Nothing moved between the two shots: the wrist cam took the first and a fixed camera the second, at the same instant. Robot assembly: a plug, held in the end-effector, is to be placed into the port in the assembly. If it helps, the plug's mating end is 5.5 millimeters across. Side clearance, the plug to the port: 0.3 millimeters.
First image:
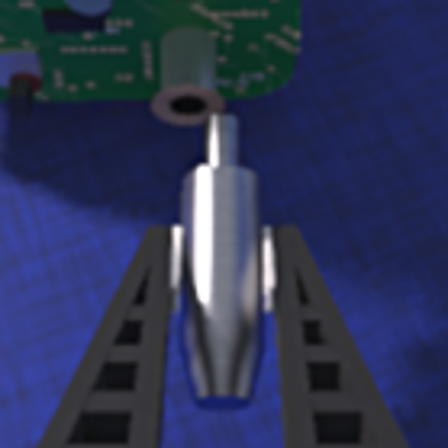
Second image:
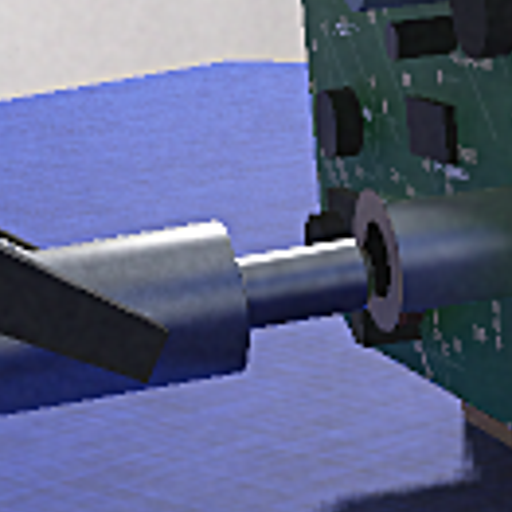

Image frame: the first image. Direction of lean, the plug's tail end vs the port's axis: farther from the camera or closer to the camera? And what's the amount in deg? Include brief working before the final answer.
Leading end at [222, 119]
30 mm back along its center line: [222, 310]
If it were straight, that would be at [224, 307]
The difference has a component of 2.8 px farther from the camera
At about 2.91 px/mm, that's 2.8 / 2.91 = 1.0 mm
Its tail end leans asin(1.0 / 30) = 2° that way, so its leading end points closer to the camera
Final answer: Farther, 2 degrees
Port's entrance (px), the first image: [188, 105]
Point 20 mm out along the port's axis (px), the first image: [186, 223]
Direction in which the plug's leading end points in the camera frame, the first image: [0.00, -0.79, 0.62]
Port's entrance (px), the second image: [377, 260]
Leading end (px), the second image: [366, 272]
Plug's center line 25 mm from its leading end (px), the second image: [45, 328]
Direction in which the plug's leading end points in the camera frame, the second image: [0.96, -0.16, 0.21]
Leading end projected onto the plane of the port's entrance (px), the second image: [399, 267]
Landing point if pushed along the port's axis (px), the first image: [222, 104]
